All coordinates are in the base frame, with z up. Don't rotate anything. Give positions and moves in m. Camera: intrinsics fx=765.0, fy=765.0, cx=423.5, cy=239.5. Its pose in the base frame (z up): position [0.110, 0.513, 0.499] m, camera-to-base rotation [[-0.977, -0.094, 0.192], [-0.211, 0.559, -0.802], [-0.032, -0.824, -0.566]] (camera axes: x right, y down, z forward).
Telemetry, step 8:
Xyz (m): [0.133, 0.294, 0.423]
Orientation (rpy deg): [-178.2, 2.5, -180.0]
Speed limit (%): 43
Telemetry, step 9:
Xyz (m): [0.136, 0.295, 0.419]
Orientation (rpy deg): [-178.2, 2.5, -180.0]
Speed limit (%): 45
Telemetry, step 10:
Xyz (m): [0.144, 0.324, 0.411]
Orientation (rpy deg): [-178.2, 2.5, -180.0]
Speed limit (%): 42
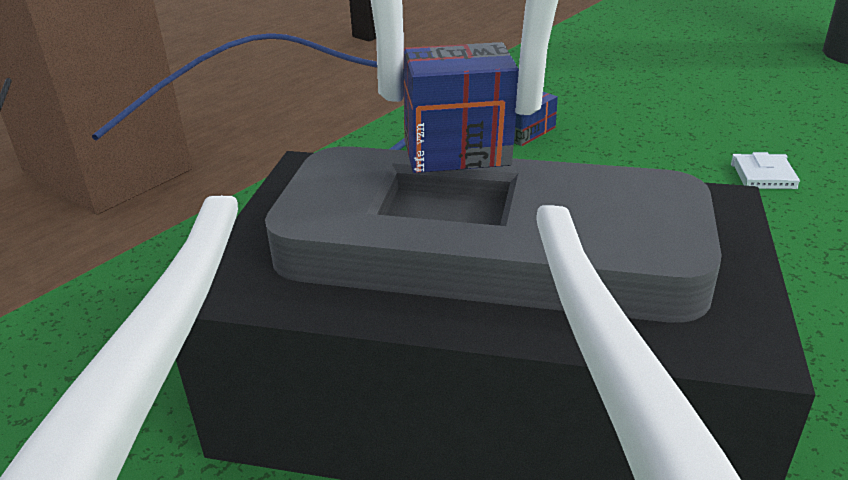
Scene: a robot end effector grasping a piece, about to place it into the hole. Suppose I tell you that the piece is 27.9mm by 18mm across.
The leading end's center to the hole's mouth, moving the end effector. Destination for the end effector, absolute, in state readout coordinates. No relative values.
[0.146, 0.331, 0.402]
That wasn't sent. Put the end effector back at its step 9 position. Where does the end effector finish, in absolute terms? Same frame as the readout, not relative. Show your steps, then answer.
Now at [0.144, 0.324, 0.411]
Move by [-0.008, -0.029, 0.008]
x: 0.144 - 0.008 = 0.136
y: 0.324 - 0.029 = 0.295
z: 0.411 + 0.008 = 0.419
So: [0.136, 0.295, 0.419]
